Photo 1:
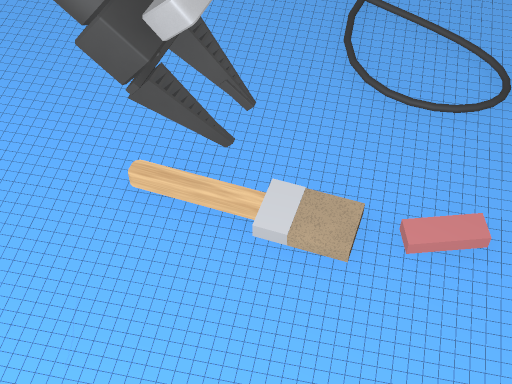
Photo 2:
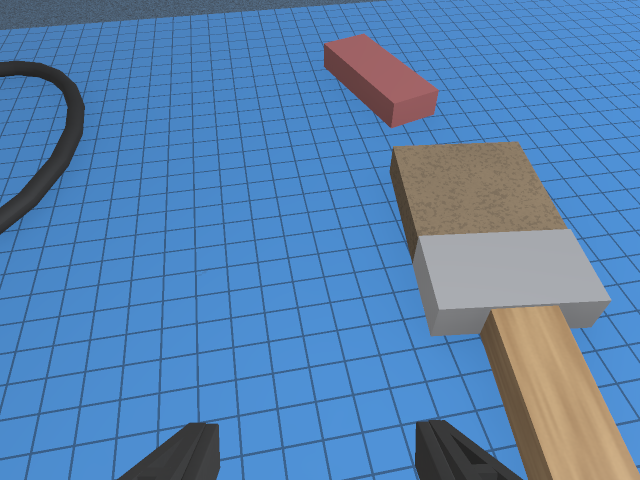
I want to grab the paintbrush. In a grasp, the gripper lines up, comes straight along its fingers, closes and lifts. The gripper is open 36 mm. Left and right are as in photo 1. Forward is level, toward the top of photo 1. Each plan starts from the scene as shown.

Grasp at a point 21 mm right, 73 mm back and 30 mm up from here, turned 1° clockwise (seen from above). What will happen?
The fingers miss it, and close on air.

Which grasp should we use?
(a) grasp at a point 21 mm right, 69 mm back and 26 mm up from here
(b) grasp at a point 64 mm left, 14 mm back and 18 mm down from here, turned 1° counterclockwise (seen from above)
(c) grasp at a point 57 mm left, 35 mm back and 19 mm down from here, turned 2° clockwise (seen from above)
(c)

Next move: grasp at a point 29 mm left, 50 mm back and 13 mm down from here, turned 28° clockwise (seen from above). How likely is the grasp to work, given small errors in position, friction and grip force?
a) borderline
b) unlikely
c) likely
b

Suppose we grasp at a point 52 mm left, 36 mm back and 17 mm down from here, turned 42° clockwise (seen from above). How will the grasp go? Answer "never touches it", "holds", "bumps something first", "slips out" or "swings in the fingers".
bumps something first

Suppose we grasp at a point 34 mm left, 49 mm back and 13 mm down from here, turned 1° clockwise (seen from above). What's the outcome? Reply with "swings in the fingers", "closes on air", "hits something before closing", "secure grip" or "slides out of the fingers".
secure grip

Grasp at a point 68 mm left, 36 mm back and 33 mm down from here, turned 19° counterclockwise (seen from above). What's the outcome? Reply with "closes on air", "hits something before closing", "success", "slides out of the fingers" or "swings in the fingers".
hits something before closing

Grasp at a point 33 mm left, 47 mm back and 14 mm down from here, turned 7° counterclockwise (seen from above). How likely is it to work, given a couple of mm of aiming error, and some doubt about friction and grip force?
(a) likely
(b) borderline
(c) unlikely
a
